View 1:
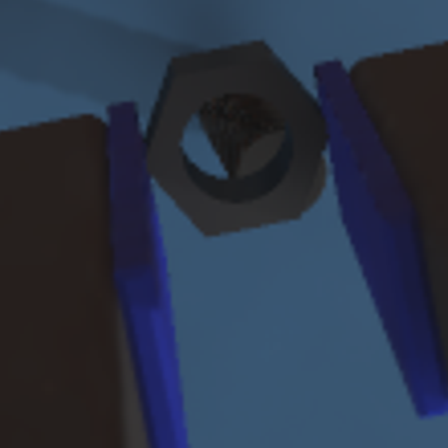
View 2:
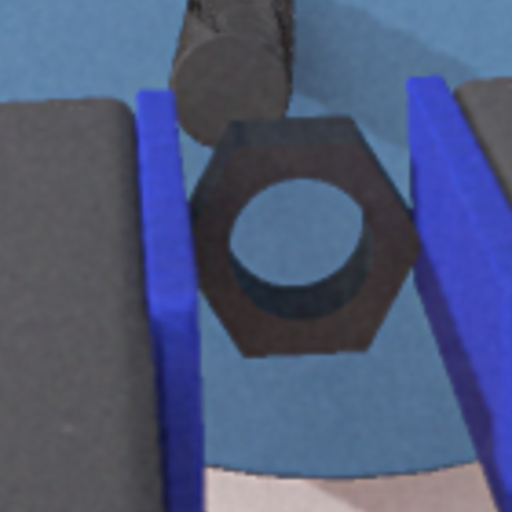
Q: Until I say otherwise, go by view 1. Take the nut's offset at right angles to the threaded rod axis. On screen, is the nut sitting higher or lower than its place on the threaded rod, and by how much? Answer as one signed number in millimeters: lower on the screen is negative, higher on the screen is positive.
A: +4 mm
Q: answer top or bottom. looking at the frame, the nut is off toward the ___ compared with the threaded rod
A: top
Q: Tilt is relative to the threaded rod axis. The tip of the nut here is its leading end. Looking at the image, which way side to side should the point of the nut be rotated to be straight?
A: Left
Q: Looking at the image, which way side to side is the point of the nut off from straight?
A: Right
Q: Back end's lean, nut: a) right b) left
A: b
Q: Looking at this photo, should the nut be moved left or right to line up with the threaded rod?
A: It should be moved right.
